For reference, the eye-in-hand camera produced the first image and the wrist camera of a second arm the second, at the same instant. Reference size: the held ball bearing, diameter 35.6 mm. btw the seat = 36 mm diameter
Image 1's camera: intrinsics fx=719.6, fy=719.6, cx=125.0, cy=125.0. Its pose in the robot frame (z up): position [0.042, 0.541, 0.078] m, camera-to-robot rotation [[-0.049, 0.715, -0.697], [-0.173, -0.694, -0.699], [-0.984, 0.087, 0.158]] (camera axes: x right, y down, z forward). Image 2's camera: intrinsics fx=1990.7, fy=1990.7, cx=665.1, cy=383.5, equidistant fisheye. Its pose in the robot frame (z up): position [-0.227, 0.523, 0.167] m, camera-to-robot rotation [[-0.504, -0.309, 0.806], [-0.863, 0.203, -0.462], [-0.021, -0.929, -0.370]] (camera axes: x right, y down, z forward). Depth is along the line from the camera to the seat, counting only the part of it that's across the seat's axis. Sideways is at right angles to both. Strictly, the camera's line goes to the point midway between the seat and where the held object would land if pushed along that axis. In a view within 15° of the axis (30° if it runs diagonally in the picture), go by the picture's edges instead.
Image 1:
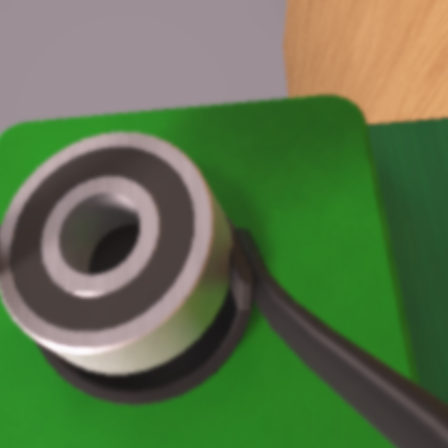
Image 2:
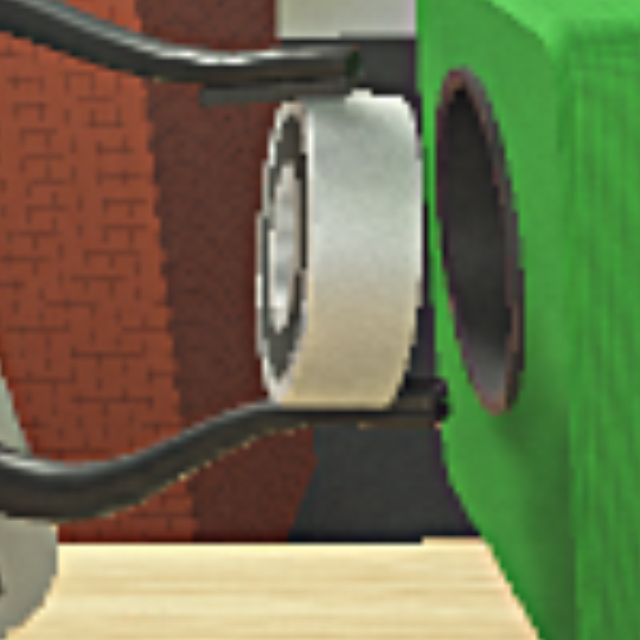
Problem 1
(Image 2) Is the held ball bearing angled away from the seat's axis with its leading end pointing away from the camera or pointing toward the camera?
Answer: Away
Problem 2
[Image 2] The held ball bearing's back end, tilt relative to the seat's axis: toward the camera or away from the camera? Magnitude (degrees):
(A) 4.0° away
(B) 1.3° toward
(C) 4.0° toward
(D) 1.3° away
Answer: C
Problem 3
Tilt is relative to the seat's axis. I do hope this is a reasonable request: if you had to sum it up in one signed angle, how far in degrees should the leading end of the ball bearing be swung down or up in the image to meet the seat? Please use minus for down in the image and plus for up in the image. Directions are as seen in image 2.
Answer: +9.7°
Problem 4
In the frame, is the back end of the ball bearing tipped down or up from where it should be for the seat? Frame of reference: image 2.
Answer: up
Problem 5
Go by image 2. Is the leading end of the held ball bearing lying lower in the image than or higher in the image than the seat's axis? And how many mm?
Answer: 0.0 mm
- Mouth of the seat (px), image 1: (136, 283)
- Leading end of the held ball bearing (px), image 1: (126, 261)
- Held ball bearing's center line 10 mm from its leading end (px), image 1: (103, 237)
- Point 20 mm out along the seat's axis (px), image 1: (115, 237)
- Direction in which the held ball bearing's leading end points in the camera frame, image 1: [0.35, 0.52, 0.78]
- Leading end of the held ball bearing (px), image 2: (385, 251)
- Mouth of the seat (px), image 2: (470, 241)
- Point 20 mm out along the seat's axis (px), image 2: (299, 262)
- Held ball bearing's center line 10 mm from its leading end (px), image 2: (299, 247)
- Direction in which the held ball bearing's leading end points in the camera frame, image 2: [0.93, 0.03, 0.36]
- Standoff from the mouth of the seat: 10.0 mm
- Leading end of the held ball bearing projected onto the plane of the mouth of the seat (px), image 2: (470, 241)
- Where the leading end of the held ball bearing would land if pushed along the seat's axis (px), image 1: (136, 283)
